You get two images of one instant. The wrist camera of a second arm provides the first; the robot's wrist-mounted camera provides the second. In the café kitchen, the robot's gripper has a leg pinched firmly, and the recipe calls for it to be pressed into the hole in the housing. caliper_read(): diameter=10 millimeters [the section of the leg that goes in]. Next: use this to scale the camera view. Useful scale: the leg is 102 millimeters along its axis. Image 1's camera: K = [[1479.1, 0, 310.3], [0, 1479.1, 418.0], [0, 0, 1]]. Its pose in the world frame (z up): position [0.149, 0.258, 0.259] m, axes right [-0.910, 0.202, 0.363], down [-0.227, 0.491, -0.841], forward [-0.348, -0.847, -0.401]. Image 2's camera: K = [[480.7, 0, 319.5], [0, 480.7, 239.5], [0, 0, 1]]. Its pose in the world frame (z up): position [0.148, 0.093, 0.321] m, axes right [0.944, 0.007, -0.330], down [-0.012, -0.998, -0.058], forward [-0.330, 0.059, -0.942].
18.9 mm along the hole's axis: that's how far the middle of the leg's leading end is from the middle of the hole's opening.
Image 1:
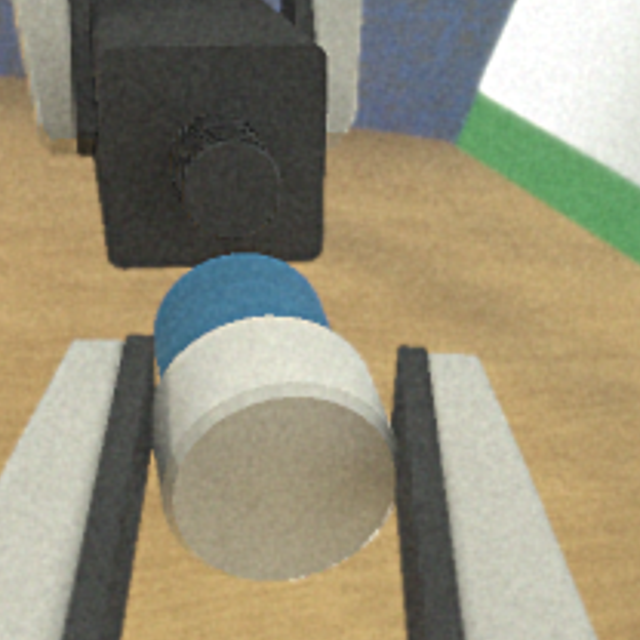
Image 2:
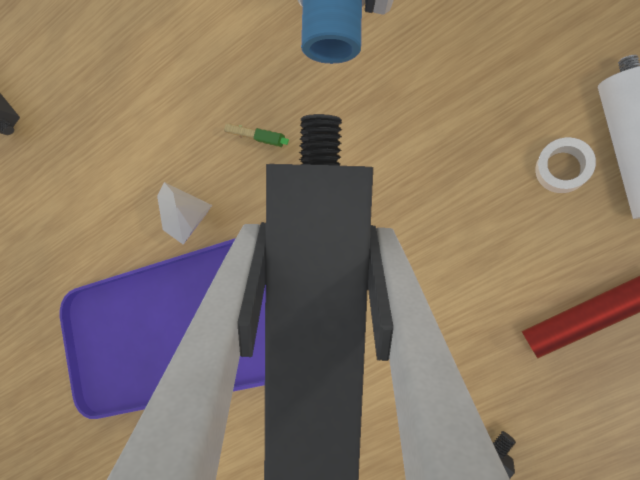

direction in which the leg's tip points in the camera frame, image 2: [0.03, -1.00, -0.04]
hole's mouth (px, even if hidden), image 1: (238, 328)
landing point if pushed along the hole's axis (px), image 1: (263, 284)
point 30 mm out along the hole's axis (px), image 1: (197, 184)
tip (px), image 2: (321, 118)
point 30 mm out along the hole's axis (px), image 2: (328, 170)
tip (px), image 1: (232, 191)
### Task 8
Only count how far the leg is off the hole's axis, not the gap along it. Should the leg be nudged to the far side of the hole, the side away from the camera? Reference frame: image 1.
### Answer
Yes
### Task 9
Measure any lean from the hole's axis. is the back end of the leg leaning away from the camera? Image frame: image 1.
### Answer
yes
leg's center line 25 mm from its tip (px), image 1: (200, 129)
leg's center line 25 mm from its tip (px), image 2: (318, 226)
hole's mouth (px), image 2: (331, 50)
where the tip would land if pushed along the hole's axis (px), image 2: (323, 41)
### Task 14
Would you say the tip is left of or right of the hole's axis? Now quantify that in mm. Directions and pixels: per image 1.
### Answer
3.1 mm right
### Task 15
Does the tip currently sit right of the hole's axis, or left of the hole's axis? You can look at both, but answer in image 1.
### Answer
right
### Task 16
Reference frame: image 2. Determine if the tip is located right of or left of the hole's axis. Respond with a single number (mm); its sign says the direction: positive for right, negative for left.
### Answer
-1.9
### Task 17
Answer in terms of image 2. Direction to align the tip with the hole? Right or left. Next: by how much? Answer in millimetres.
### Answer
1.9 mm right
